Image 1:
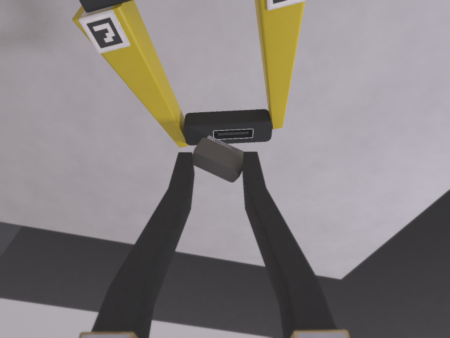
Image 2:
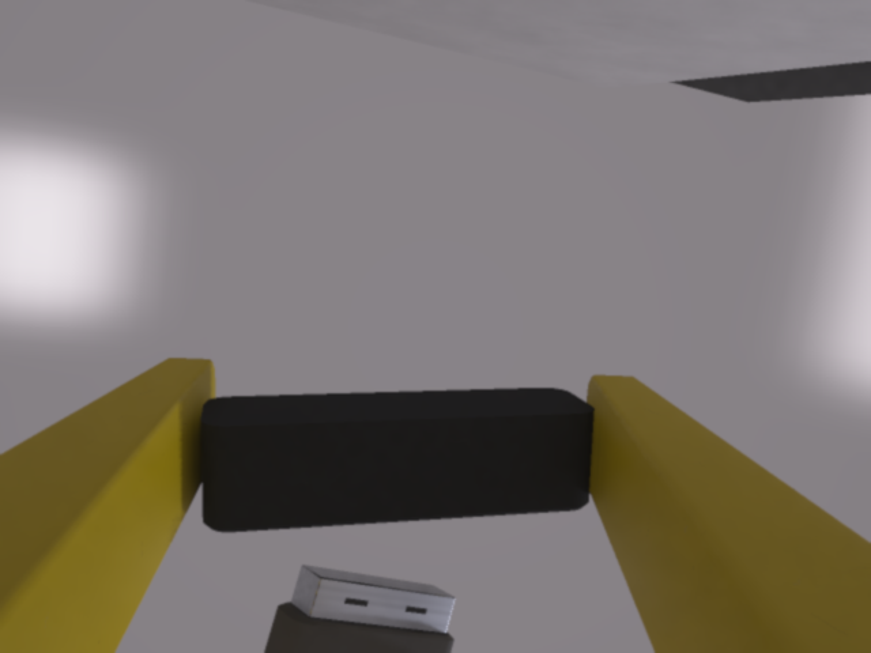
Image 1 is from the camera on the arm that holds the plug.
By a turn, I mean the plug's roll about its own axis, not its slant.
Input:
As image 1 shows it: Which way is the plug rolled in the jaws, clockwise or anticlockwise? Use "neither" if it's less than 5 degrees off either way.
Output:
Clockwise

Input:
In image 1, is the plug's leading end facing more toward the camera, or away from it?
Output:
Away
